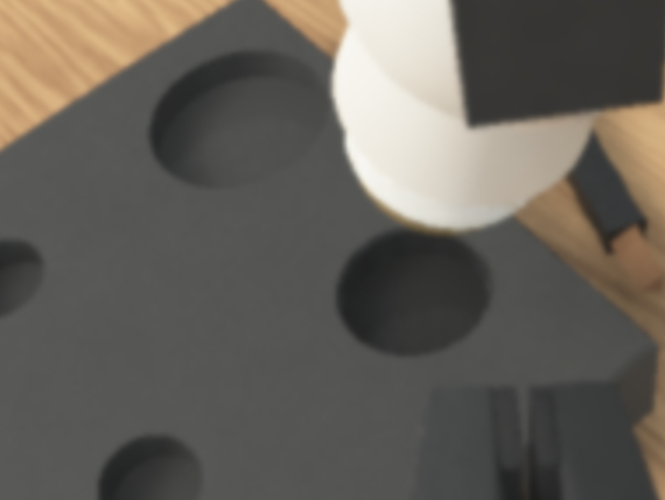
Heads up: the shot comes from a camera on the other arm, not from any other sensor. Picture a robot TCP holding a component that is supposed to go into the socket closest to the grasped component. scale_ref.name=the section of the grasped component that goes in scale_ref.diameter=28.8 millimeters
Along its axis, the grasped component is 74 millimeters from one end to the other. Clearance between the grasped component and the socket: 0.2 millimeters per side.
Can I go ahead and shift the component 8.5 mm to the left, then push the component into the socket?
No. Tilt the component's tail end 14 degrees to the left and 13 degrees further from the camera, pivoting on its leading end. Then make that move, and slide it straight in.
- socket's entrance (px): (413, 288)
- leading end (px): (438, 162)
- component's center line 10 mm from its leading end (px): (449, 132)
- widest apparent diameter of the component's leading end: 160 px
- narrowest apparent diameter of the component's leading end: 135 px
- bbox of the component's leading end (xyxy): [359, 95, 516, 233]
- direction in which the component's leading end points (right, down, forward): [-0.22, 0.39, 0.89]
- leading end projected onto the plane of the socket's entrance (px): (457, 282)
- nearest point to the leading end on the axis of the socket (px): (389, 169)
